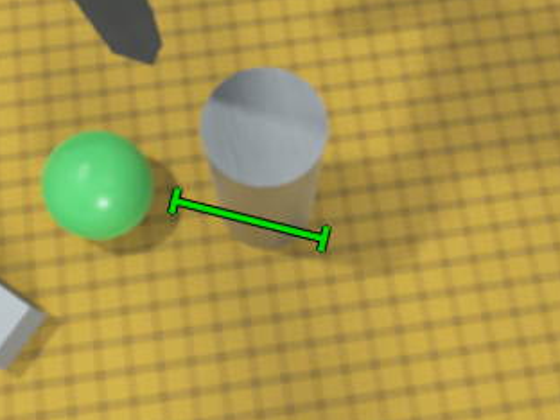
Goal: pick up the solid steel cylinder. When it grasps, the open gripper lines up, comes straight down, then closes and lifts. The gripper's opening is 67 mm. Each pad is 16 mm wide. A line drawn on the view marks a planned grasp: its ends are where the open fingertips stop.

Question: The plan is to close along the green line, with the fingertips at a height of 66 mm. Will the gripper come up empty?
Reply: Yes.
